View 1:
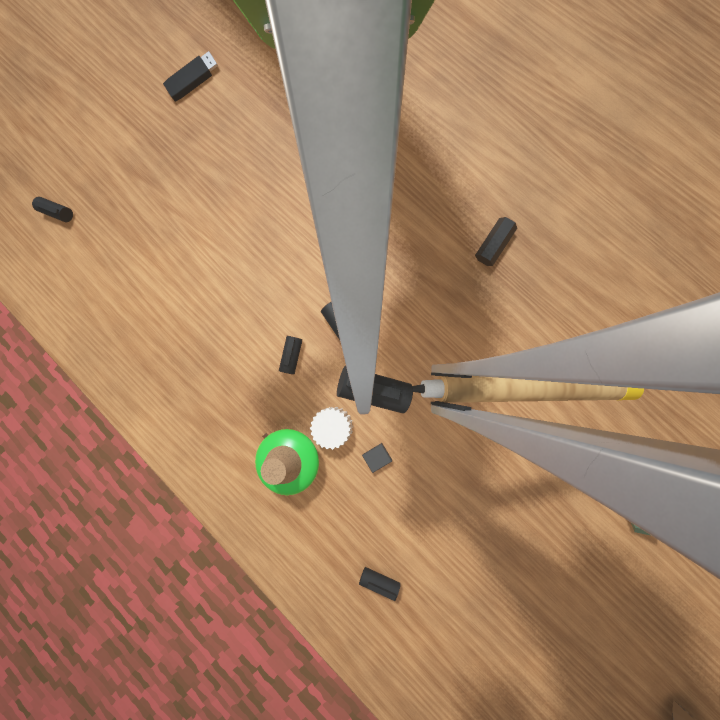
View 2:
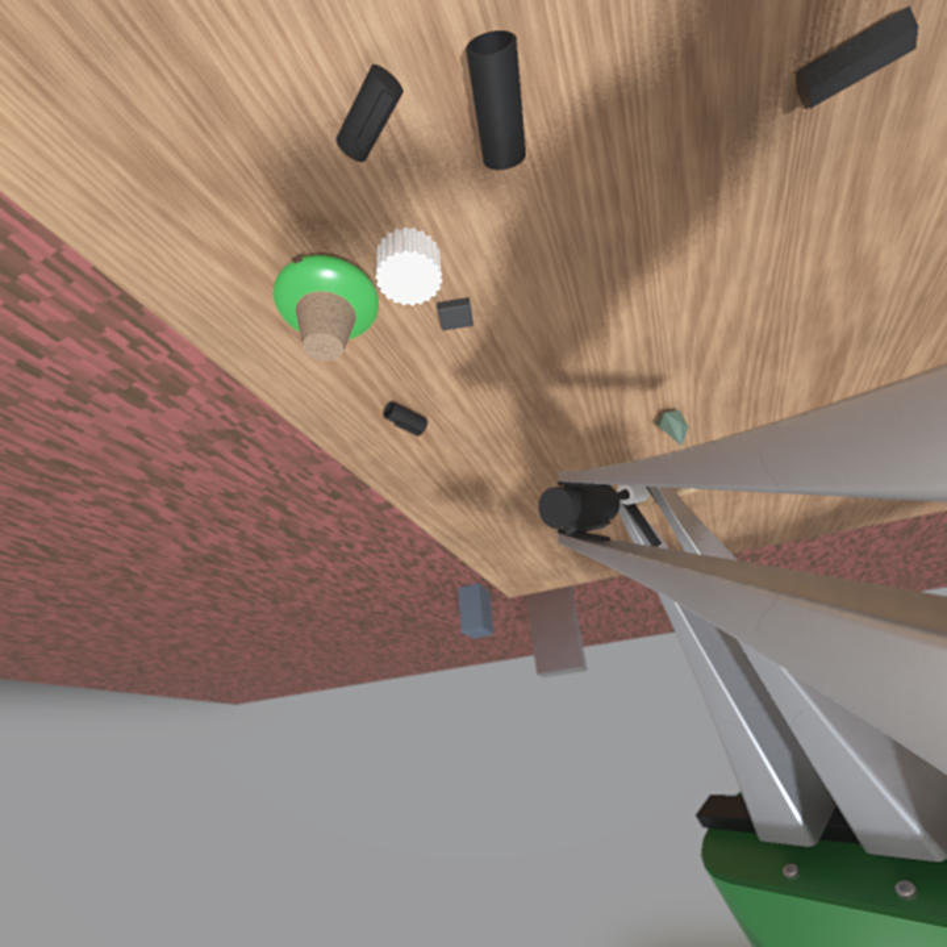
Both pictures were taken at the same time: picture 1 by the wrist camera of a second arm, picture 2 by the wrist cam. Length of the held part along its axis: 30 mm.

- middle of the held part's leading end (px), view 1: (406, 398)
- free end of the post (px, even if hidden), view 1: (411, 388)
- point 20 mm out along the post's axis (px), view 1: (367, 389)
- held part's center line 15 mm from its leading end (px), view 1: (374, 389)
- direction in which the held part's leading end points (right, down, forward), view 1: [0.94, 0.27, 0.19]
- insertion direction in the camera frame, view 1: [0.97, 0.01, 0.23]
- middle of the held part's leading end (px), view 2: (603, 502)
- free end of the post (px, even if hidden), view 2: (615, 497)
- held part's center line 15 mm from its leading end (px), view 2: (580, 505)
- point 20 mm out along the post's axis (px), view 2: (575, 508)
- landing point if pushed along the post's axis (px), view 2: (607, 501)
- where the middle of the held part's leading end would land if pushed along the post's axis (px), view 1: (411, 398)
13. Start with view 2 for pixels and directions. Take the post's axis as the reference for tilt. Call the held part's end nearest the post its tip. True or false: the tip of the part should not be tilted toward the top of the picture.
False
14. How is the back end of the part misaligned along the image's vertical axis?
Tilted up
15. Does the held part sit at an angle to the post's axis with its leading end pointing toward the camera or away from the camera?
away
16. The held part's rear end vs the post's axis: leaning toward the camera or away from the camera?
toward
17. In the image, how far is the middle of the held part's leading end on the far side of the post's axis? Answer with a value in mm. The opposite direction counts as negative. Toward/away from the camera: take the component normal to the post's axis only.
+4
